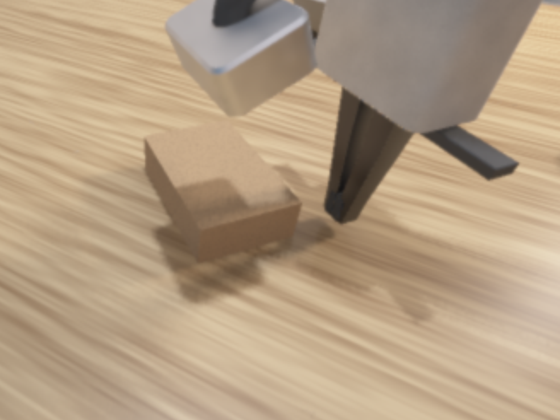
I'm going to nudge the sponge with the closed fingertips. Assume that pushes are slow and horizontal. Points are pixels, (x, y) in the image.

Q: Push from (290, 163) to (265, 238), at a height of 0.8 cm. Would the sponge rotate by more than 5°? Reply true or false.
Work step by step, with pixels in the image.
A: In the image, it goes mostly down.
The center of mass is at (214, 183). Projected to the push's height, it's at (213, 190).
The push's line passes right of the center of mass.
Pushing down, right of the center of mass, turns it clockwise.
Answer: true
